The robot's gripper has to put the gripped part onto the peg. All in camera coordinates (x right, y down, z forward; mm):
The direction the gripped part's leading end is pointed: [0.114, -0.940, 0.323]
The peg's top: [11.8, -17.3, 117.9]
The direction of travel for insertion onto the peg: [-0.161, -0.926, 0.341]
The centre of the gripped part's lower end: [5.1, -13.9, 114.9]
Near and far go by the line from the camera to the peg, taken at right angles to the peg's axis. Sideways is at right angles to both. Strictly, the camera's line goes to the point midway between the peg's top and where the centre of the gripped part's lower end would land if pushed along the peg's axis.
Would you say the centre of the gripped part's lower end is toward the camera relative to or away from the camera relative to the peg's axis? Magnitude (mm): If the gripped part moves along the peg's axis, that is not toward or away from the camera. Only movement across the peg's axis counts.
toward, 2.7 mm
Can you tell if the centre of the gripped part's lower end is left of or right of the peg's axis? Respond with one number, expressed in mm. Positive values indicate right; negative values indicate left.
-6.9
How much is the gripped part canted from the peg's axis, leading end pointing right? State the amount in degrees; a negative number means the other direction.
+16
